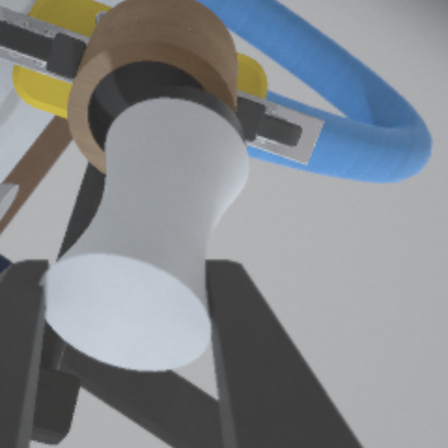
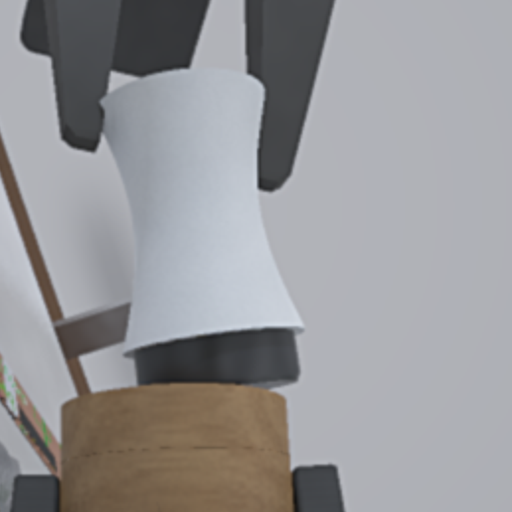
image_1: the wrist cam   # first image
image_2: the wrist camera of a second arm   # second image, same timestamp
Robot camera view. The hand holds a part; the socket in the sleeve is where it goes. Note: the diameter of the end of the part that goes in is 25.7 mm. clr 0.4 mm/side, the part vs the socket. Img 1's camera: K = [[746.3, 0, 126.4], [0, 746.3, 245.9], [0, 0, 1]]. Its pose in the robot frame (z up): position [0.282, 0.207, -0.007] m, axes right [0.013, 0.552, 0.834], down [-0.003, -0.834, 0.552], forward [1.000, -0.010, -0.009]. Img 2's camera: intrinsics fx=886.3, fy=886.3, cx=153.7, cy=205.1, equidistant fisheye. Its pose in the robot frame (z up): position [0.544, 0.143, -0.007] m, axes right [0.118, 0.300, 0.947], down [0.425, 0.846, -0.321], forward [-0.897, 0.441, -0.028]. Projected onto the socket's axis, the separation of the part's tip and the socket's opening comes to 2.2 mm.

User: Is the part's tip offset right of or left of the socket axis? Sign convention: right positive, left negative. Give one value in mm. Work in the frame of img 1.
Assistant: +7.4
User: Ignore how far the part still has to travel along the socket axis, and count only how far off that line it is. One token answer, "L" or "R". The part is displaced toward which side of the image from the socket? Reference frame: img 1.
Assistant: R
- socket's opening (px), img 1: (150, 119)
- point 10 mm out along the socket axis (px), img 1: (145, 146)
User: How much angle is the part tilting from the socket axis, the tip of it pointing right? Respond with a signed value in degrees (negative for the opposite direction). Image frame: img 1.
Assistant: +7
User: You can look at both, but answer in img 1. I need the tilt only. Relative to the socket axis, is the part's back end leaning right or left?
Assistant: left
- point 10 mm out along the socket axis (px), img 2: (171, 346)
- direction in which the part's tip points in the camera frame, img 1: [0.26, -0.70, 0.66]
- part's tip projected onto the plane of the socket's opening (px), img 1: (184, 130)
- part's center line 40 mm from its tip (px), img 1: (135, 278)
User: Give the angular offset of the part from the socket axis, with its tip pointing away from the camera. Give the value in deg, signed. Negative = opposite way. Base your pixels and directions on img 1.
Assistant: -7
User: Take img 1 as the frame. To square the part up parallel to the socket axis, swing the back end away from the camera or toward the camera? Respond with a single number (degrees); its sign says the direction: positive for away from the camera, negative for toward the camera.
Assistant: -7
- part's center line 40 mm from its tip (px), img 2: (186, 152)
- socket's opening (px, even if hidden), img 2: (173, 408)
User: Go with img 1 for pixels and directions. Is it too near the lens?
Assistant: No
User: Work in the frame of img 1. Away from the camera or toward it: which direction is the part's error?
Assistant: Away from the camera.
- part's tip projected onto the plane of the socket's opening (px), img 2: (221, 406)
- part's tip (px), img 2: (220, 393)
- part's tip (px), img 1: (184, 136)
